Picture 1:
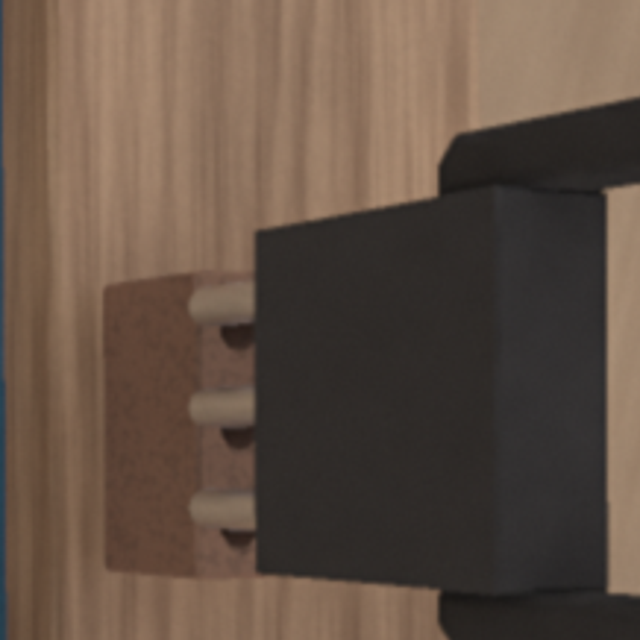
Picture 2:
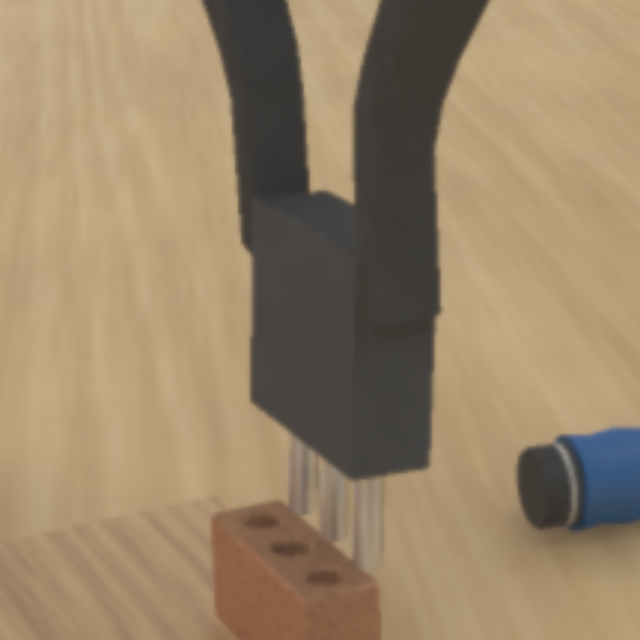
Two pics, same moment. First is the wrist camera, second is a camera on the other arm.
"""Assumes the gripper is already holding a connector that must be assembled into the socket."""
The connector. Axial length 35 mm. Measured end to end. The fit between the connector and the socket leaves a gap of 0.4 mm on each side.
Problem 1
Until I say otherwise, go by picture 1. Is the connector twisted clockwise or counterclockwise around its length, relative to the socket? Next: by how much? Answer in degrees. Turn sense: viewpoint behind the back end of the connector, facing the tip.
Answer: 0°

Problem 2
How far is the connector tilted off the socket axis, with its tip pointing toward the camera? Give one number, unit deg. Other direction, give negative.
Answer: -3

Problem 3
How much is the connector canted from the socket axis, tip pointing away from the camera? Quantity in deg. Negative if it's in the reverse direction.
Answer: 3

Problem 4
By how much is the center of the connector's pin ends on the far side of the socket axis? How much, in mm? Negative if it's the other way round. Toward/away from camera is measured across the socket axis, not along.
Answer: -4.3

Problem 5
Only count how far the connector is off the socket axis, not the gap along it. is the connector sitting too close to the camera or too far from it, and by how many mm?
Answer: too close to the camera, 4.3 mm
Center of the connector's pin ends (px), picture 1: [206, 407]
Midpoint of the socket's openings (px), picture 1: [243, 425]
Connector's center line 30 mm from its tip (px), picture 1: [494, 393]
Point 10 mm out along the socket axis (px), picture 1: [332, 422]
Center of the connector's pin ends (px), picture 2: [334, 535]
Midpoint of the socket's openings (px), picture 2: [292, 546]
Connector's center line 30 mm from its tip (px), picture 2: [340, 266]
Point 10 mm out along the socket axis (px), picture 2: [289, 460]
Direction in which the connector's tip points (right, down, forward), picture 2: [-0.03, 0.95, 0.32]
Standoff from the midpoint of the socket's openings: 0.8 mm
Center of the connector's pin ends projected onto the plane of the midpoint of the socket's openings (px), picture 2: [334, 542]
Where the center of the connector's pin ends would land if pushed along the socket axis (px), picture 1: [199, 407]

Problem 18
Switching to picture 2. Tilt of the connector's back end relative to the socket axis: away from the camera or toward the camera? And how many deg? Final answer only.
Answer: Away, 1°

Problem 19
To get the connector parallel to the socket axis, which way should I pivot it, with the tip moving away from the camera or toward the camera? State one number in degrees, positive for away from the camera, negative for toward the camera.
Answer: 1
